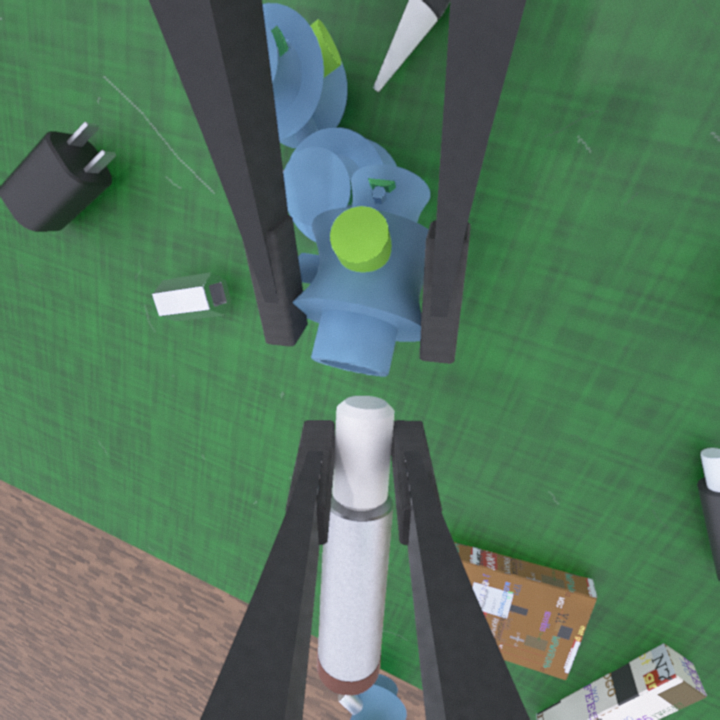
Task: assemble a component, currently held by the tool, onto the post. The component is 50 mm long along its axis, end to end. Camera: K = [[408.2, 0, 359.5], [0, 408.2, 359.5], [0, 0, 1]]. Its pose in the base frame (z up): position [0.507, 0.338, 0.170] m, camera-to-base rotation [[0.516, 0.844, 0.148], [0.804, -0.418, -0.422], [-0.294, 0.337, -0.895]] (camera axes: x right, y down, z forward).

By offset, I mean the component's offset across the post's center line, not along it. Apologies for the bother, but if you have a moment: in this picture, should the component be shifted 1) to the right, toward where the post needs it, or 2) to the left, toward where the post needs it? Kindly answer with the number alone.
1

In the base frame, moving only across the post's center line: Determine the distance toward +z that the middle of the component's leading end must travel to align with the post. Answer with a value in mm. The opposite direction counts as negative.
-2.2

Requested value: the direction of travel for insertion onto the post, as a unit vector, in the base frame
[0.82, -0.55, 0.15]

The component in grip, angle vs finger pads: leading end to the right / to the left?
Left

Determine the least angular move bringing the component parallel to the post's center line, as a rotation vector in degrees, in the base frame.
[11, 18, 4]

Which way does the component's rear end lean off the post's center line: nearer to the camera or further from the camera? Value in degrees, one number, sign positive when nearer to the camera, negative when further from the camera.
-19

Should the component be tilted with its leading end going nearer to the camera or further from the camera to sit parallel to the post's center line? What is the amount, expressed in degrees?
19 degrees further

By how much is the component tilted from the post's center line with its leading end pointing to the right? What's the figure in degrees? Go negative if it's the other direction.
-9

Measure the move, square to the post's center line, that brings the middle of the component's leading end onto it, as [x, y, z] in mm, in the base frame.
[2.7, 3.5, -2.2]

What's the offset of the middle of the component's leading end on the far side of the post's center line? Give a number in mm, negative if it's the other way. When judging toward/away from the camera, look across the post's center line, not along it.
-0.9
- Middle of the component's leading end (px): (349, 367)
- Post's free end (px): (366, 402)
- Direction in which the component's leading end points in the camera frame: [-0.22, 0.97, -0.12]
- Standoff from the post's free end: 9.4 mm
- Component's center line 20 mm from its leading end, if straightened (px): (354, 288)
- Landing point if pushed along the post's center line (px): (347, 402)
